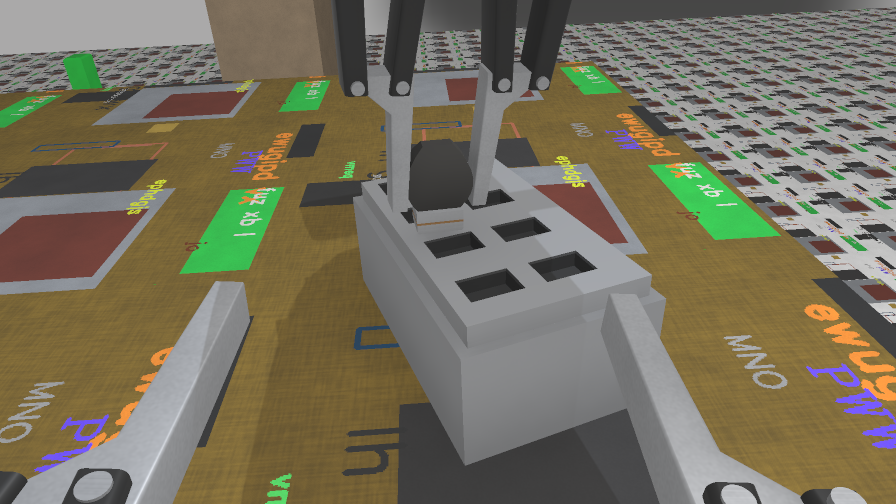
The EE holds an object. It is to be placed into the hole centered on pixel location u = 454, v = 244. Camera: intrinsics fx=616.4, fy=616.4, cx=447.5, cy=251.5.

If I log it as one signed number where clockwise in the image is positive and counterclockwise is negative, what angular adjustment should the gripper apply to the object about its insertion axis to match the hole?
-11°
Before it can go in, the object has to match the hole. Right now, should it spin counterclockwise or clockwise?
counterclockwise
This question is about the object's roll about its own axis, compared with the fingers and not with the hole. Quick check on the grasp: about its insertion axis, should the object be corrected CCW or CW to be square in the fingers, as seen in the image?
CCW
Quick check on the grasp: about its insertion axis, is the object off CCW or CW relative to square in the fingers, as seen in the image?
CW
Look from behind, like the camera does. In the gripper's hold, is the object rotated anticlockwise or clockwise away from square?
It's rotated clockwise by 6 degrees.
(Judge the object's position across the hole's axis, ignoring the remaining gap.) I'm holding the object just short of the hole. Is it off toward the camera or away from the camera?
It's off away from the camera.
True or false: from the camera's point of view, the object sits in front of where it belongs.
False
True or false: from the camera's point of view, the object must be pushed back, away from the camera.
False
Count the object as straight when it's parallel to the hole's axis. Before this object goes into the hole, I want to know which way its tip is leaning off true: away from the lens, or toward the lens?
Away from the lens
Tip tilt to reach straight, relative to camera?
3° toward the camera.
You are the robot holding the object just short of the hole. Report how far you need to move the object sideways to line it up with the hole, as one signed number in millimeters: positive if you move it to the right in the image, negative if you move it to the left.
+6 mm
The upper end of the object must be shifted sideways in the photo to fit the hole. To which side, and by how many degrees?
Left, 2°
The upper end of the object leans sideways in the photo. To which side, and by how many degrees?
Right, 2°
